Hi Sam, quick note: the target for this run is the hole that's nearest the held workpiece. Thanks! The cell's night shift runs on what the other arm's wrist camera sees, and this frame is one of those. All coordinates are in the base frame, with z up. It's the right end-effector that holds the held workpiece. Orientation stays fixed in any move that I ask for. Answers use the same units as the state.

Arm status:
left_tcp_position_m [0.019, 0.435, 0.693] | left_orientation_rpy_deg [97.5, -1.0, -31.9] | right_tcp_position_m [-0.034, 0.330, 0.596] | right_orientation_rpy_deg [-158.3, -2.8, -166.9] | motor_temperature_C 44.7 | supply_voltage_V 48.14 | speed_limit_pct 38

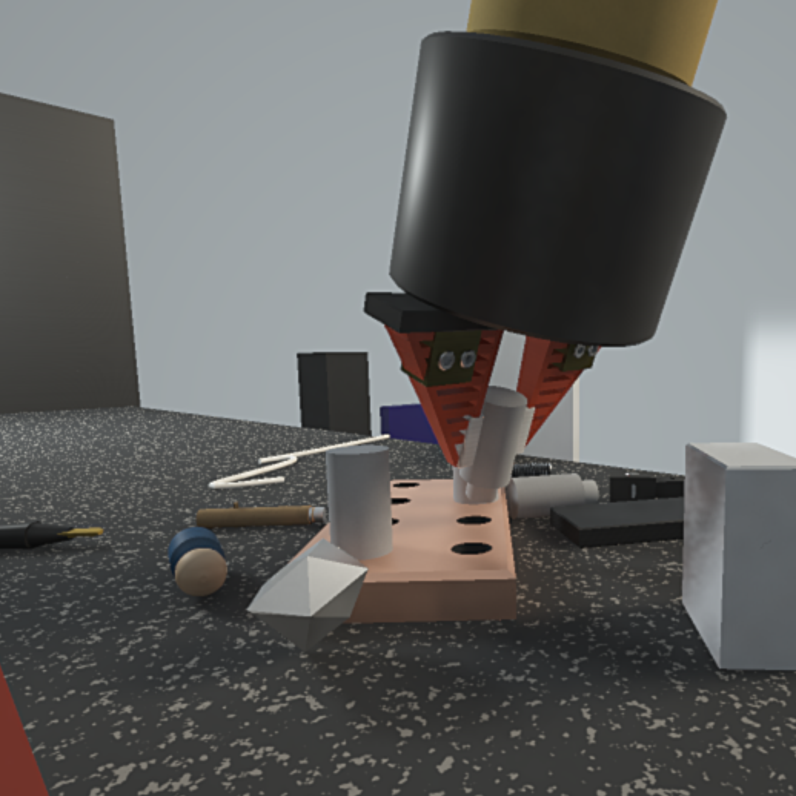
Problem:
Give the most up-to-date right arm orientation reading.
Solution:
[-158.3, -2.8, -166.9]
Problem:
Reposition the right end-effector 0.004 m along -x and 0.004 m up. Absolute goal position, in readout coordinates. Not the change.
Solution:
[-0.038, 0.330, 0.600]
